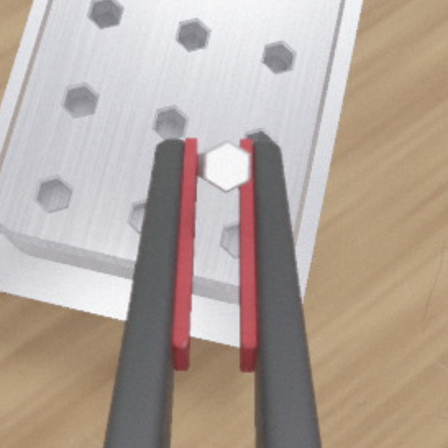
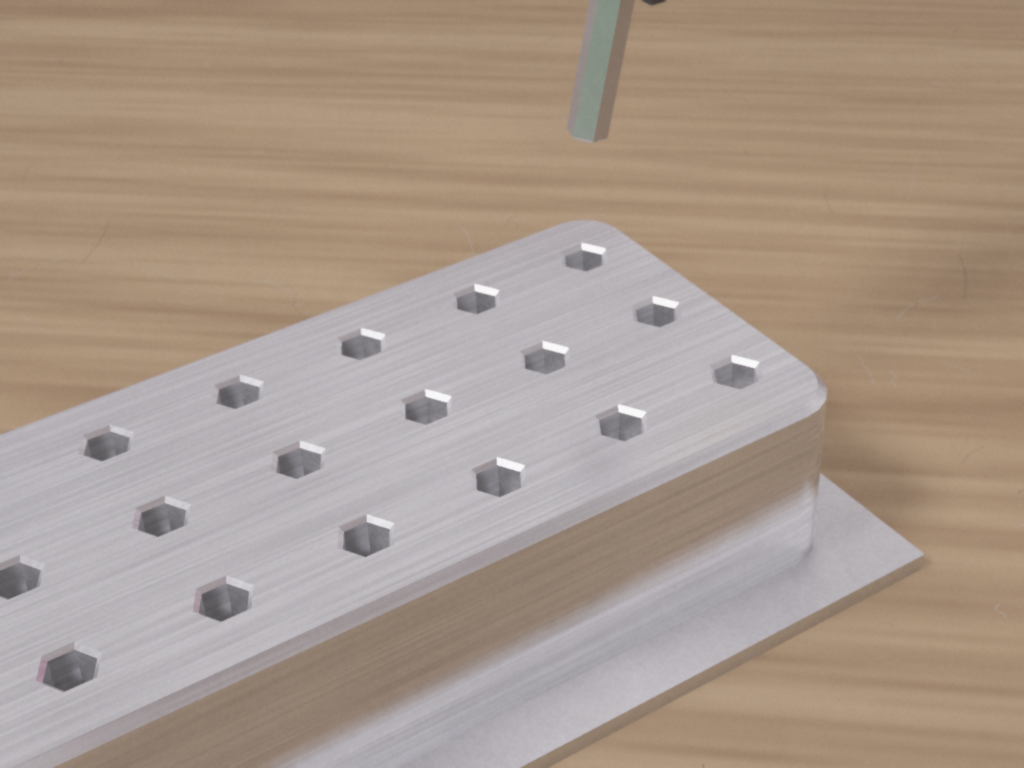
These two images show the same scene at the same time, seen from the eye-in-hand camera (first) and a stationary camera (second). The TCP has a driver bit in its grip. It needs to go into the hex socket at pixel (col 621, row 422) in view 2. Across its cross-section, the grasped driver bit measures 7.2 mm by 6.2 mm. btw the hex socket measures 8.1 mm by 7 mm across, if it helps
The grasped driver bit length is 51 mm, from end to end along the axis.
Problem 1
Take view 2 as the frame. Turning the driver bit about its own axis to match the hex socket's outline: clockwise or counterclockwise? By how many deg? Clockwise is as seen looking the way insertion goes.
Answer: 12° clockwise
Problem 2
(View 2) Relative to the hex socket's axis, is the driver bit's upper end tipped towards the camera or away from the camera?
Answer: Away
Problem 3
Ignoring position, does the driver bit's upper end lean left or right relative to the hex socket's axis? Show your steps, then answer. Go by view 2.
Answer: Leading end at x=586, y=135
20 mm back along its center line: x=608, y=20
If it were straight, that would be at x=584, y=24
The difference has a component of 23.9 px right
At about 6.22 px/mm, that's 23.9 / 6.22 = 3.8 mm
Its upper end leans asin(3.8 / 20) = 11° that way, so its leading end points left
Final answer: Right
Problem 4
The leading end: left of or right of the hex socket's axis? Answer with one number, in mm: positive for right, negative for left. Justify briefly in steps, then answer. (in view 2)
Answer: Leading end at x=586, y=135, hex socket at x=621, y=422
Gap along the axis ≈ 33.1 mm
Pushed straight in, it lands at x=589, y=300
Its miss has a component of 30.9 px left
Scale that way ≈ 5.88 px/mm
Offset = 30.9 / 5.88 = 5.3 mm
Final answer: -5.3
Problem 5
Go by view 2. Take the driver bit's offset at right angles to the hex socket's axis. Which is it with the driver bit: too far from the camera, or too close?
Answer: Too far from the camera, 35.7 mm.
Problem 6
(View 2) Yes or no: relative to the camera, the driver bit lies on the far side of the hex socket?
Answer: Yes
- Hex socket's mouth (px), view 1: x=80, y=100
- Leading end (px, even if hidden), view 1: x=209, y=164
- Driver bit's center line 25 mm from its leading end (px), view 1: x=216, y=165
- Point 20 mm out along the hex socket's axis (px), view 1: x=74, y=71
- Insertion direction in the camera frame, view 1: [-0.12, 0.23, 0.97]
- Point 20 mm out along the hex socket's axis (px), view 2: x=621, y=320
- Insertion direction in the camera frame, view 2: [0.04, 0.80, 0.59]
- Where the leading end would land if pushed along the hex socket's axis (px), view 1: x=195, y=196
